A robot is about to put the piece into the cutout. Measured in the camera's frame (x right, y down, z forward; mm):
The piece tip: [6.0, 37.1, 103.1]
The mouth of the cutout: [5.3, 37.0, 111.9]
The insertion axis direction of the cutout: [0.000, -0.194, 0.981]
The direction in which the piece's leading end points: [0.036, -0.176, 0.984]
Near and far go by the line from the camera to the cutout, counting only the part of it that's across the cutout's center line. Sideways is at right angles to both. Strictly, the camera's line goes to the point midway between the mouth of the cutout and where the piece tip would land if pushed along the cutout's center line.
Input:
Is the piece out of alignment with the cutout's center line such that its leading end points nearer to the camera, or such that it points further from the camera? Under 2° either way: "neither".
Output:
neither
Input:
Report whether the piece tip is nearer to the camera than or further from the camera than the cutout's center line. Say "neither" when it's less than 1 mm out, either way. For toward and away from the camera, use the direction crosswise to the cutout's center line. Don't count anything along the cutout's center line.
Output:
nearer
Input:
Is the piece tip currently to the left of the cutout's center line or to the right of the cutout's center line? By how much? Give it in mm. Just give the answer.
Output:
1 mm right
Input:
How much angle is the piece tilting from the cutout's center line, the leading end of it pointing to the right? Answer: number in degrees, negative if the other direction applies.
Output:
2
